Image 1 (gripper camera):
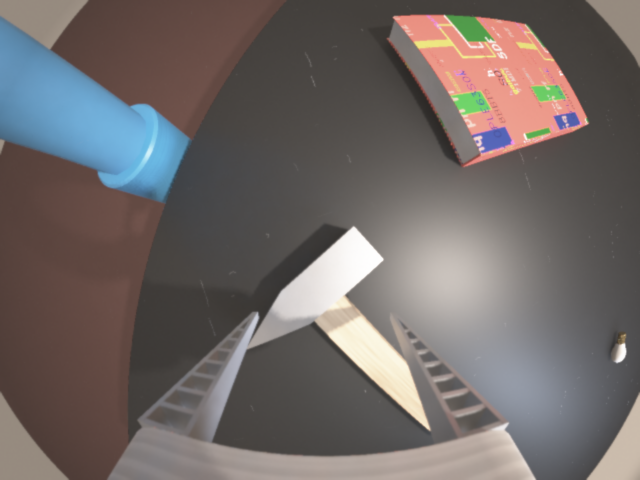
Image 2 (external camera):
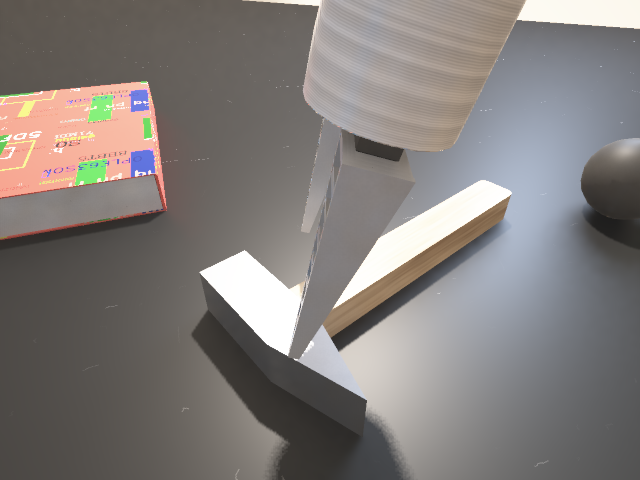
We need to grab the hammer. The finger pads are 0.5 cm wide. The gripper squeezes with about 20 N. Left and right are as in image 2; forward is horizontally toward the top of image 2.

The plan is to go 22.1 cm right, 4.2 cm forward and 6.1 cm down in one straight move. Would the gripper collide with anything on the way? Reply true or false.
true
